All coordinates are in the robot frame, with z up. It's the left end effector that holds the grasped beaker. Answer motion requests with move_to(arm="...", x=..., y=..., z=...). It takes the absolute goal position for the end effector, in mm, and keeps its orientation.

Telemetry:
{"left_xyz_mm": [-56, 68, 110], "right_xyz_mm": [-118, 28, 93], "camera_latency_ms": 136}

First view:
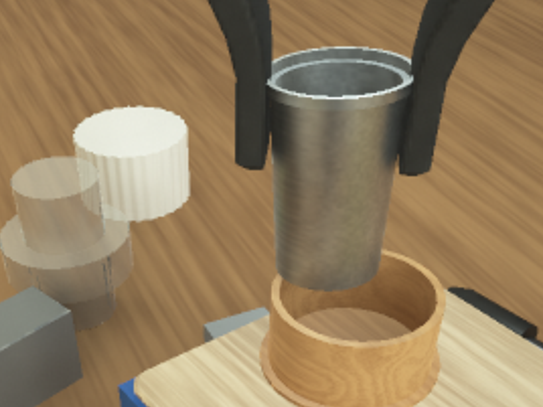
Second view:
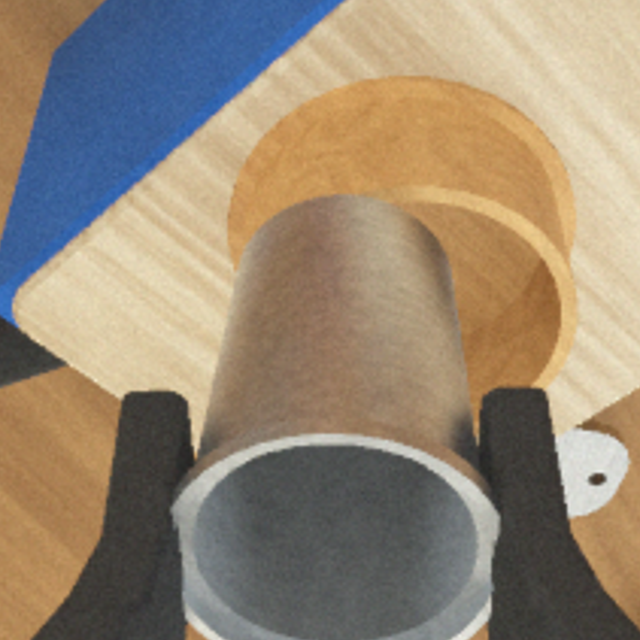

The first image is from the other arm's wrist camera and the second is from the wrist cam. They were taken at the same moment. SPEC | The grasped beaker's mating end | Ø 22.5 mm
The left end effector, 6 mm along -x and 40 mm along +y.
move_to(arm="left", x=-62, y=108, z=110)
